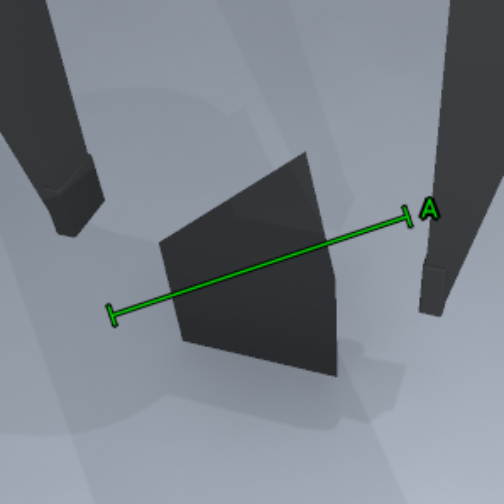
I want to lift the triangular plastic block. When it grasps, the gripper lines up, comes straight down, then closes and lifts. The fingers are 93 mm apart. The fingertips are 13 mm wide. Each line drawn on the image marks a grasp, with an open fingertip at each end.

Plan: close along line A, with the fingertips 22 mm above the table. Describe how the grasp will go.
It's held firmly, and lifts cleanly.
